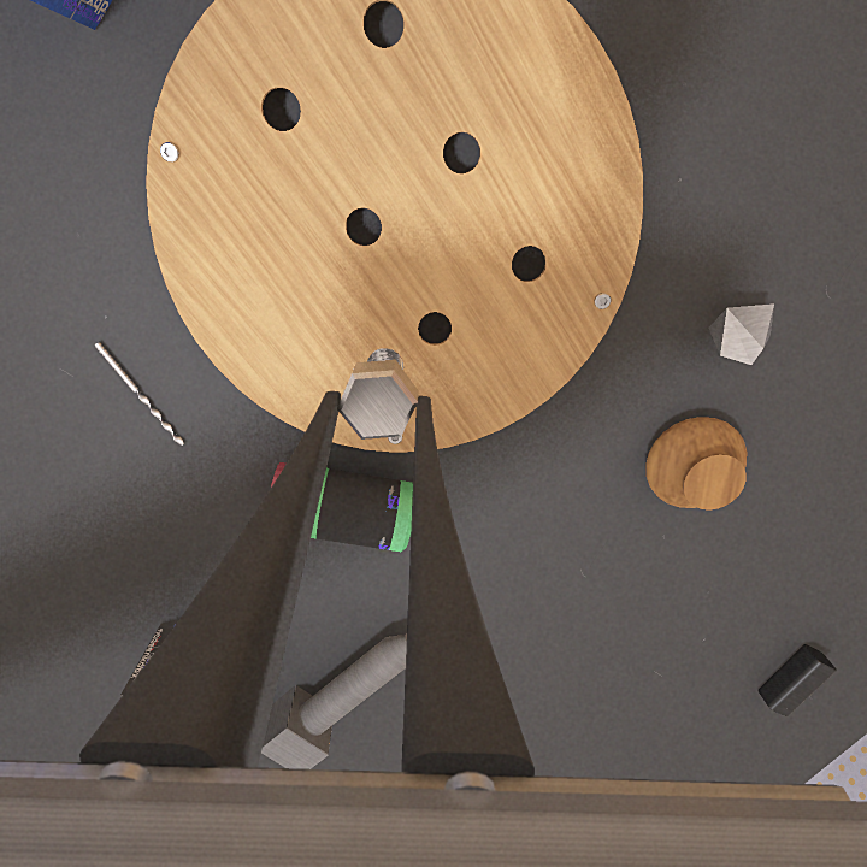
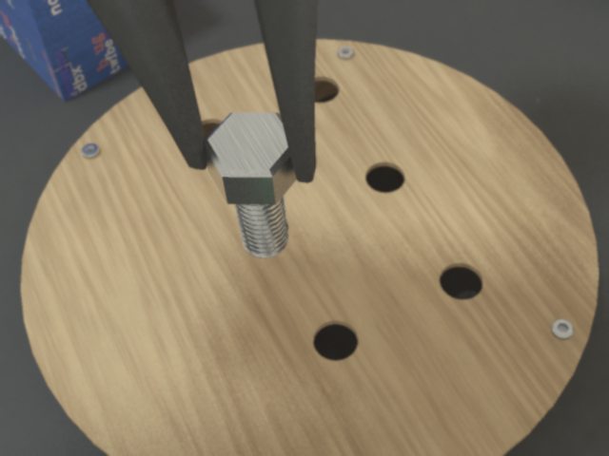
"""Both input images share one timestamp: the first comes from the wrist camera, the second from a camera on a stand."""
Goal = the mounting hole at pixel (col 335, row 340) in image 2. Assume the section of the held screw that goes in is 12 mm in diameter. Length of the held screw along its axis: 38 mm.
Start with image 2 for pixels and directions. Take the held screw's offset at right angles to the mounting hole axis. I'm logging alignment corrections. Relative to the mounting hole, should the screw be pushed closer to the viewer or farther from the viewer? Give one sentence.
It should be pushed closer to the viewer.
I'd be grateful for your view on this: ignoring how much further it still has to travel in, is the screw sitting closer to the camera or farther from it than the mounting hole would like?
farther
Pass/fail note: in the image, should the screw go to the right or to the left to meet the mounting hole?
To the right
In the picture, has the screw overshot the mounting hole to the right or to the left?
It has overshot to the left.
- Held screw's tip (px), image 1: x=385, y=365
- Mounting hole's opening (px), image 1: x=434, y=328
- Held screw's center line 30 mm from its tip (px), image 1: x=379, y=397
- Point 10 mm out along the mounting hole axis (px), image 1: x=435, y=335
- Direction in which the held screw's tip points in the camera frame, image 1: [-0.02, -0.40, 0.92]
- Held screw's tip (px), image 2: x=265, y=239
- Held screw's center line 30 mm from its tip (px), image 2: x=254, y=163
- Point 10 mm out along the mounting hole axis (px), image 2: x=335, y=323
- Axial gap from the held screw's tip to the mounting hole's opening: 4.9 cm
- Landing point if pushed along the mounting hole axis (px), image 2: x=277, y=334
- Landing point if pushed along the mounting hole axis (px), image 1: x=390, y=328
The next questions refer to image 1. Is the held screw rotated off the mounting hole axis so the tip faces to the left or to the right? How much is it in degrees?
Right, 1 degree
